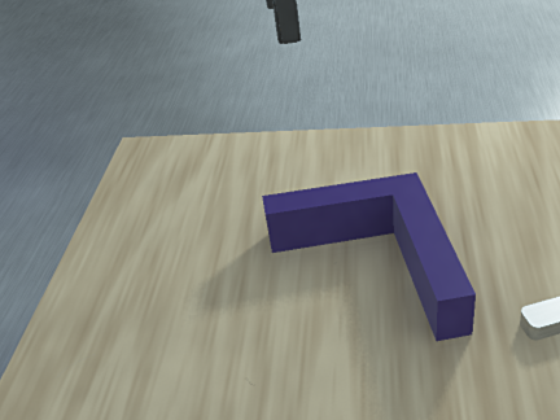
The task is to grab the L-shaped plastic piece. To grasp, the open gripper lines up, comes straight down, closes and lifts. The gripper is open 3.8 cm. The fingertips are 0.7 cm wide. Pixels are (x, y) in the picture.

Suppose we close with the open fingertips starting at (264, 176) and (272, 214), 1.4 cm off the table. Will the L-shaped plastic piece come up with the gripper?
No
